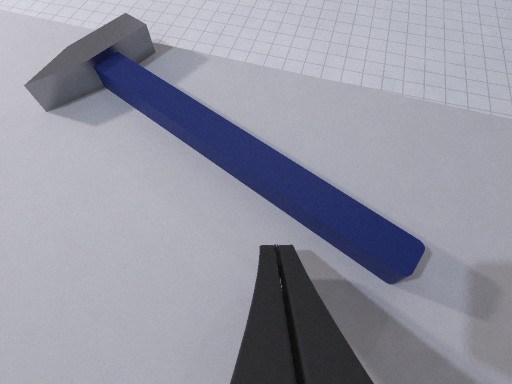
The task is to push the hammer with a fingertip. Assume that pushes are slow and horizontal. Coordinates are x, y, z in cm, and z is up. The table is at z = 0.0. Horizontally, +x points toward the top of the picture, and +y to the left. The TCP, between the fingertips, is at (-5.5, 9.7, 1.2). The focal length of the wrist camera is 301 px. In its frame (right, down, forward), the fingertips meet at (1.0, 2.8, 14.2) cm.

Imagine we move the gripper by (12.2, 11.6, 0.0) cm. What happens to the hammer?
It slides along with almost no turn.

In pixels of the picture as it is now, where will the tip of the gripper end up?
(96, 75)

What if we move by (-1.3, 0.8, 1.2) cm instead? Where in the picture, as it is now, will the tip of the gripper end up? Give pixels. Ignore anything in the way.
(258, 273)

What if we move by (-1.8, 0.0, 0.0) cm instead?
(277, 291)

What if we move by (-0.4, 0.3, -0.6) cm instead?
(268, 263)

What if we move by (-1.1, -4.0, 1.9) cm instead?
(379, 262)

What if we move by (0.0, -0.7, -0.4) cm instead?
(289, 253)
